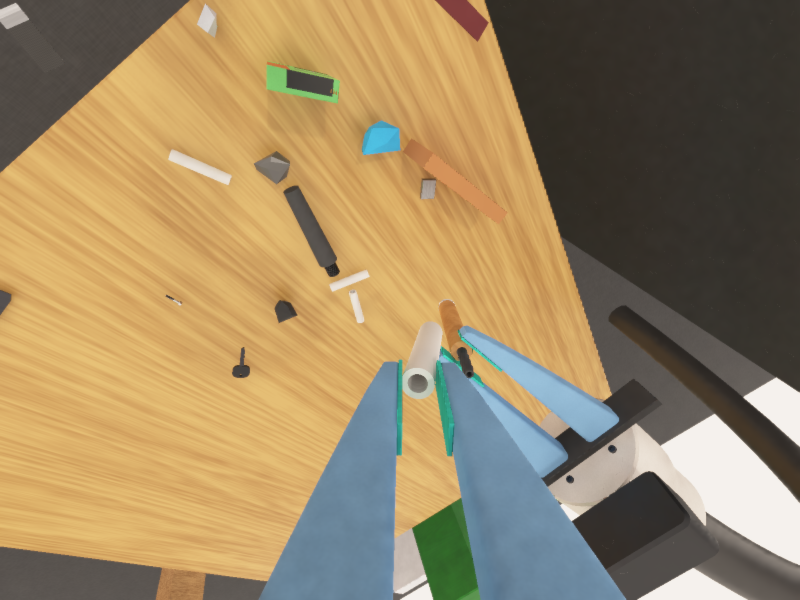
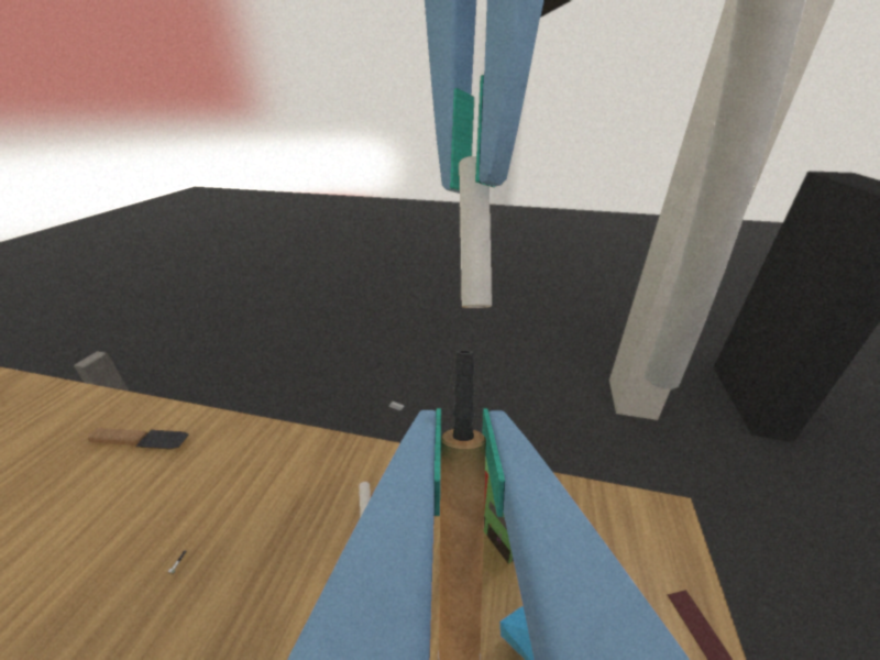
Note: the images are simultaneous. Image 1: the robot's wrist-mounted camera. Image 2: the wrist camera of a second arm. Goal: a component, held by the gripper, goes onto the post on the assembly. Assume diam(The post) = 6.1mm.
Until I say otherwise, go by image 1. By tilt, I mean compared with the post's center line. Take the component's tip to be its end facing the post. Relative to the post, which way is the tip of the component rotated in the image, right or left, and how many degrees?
Right, 7 degrees
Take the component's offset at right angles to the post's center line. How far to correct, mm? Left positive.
-13 mm
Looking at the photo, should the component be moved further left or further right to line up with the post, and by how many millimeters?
Further right, 13 mm
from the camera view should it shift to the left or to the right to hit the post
to the right
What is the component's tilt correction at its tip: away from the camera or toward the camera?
The tip needs 9° toward the camera.
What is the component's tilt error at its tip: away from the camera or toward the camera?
The tip is off by 9° away from the camera.
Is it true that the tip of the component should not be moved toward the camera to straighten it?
No
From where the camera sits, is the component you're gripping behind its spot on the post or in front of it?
In front
